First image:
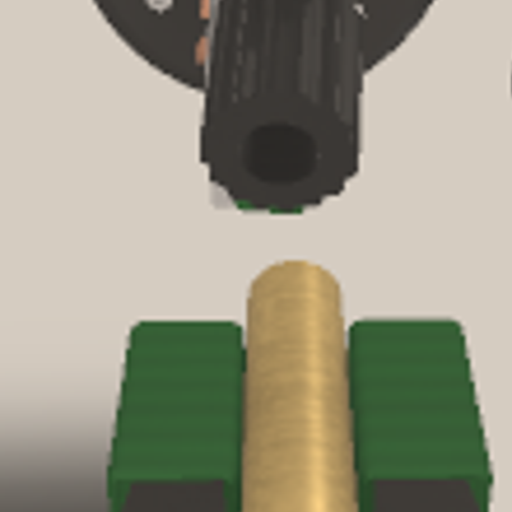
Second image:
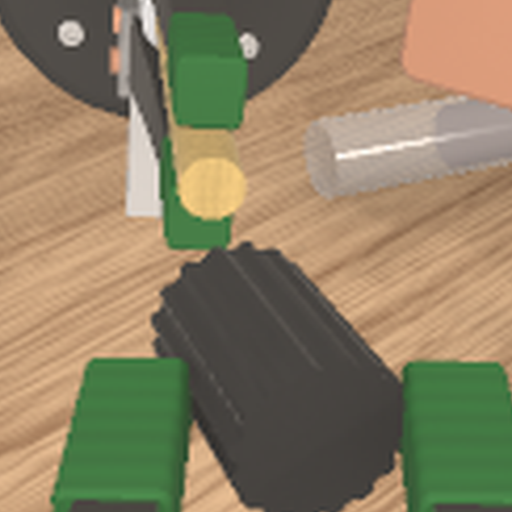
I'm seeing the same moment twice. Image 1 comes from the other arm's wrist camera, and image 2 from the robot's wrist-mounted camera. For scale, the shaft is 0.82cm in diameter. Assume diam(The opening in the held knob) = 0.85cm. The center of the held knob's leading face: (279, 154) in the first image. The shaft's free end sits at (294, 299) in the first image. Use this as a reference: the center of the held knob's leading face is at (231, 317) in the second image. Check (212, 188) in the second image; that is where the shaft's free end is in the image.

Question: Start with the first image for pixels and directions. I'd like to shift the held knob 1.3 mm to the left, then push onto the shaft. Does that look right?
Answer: Not yet. That move goes the wrong way. Swing the held knob's back end 3° to the left and 14° further from the camera, pivoting on its leading end. Shift the held knob 1.3 mm to the right. Then slide it straight on.
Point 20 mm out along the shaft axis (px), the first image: (292, 185)
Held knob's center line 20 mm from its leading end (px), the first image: (288, 35)
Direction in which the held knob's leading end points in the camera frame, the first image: [-0.05, 0.80, -0.60]
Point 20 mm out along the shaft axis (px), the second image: (229, 272)
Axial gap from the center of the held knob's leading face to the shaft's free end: 27.1 mm
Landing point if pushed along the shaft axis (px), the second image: (208, 198)
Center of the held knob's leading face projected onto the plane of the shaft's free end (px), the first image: (280, 303)
